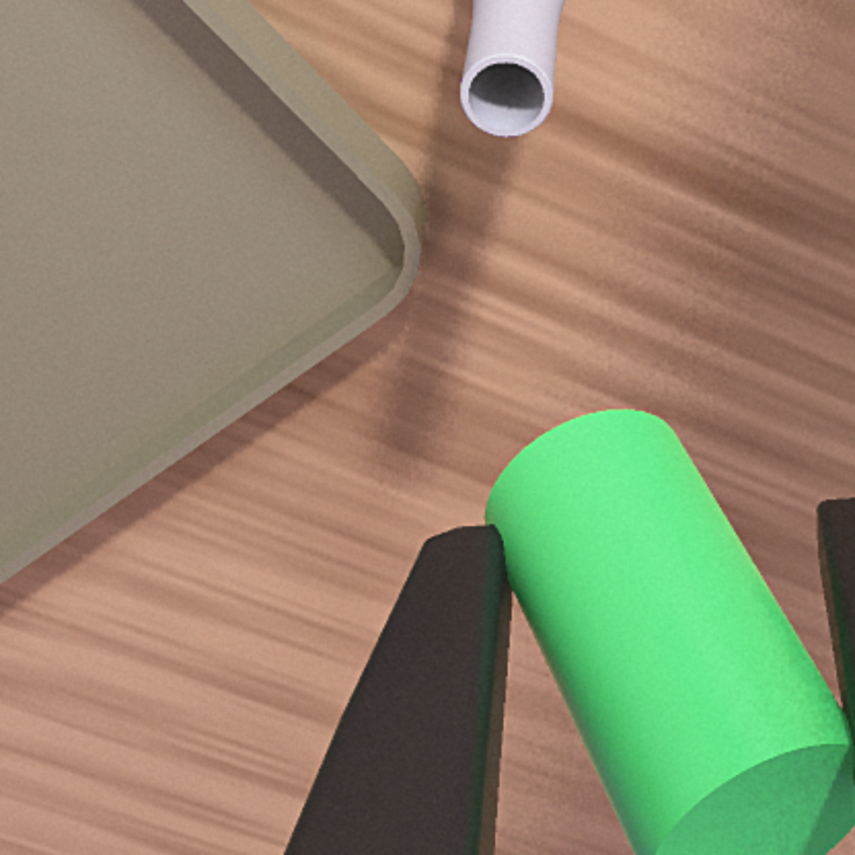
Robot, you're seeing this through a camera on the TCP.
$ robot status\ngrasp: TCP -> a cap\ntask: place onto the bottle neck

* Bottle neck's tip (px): (506, 96)
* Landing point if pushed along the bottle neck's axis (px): (591, 86)
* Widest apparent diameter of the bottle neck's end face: 93 px
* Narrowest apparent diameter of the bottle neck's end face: 83 px
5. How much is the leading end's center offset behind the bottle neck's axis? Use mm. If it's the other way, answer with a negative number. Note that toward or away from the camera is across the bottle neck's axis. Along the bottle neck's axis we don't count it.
-2.0
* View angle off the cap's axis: 52°
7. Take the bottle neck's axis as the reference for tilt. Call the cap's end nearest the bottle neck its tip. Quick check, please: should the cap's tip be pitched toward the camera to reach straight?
No
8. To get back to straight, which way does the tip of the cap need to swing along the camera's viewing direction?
Away from the camera
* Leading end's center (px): (583, 486)
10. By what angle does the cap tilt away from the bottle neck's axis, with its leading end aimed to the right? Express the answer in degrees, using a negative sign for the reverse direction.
-23
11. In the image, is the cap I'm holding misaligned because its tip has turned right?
No
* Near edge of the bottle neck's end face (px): (508, 54)
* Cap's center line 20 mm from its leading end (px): (692, 692)
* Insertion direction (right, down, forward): [-0.02, -0.47, 0.88]
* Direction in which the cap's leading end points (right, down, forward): [-0.41, -0.56, 0.72]
